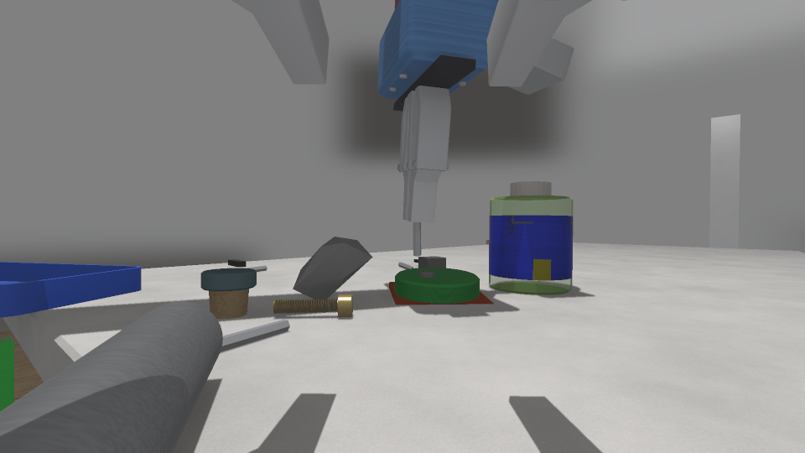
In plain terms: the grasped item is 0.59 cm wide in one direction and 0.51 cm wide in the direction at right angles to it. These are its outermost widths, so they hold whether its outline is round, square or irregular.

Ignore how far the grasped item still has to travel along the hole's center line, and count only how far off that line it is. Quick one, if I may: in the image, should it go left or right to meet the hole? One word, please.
right

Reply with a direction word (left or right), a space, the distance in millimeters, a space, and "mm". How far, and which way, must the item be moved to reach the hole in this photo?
right 7.5 mm

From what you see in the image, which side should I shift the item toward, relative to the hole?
The right
